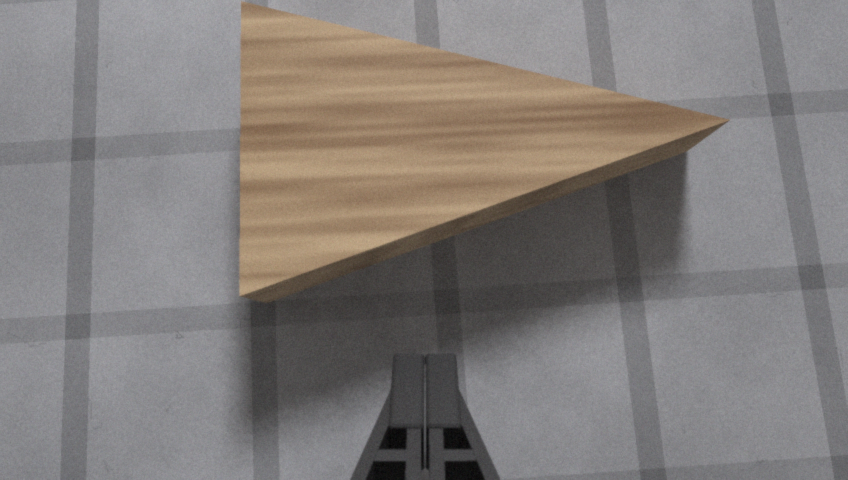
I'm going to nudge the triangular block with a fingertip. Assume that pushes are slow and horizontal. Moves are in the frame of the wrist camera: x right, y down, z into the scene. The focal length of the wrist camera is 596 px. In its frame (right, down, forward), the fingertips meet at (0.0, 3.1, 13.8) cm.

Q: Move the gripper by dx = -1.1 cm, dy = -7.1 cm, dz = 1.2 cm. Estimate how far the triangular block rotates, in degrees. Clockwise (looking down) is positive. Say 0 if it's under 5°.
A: 31

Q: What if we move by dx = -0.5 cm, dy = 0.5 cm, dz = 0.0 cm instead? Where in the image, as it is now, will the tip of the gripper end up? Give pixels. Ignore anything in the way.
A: (403, 396)

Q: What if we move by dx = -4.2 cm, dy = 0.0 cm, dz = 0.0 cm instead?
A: (244, 374)
